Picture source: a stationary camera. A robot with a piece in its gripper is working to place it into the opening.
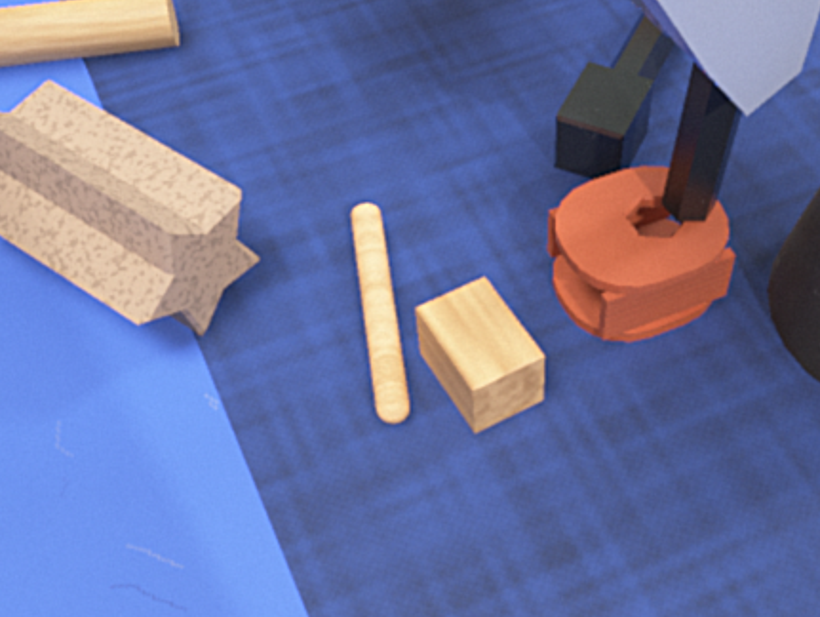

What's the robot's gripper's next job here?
Tilt the piece's upper end 3.1 degrees left, pivoting on its tip. Roll it 7.6 degrees clockwise, as seen from its upper end. Move the piece 7.9 mm left and 5.6 mm to the near side. Then slide it straight in.

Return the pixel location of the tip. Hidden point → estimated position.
(688, 203)

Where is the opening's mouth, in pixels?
(655, 216)

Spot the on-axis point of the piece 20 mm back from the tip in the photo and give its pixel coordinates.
(702, 147)

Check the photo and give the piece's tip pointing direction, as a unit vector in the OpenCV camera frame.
[-0.06, 0.55, 0.83]

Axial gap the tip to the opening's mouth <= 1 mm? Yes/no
yes

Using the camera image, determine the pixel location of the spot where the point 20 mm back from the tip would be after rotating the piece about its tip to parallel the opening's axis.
(698, 147)

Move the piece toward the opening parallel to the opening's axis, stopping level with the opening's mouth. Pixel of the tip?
(688, 205)

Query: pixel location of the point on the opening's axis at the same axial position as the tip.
(655, 215)
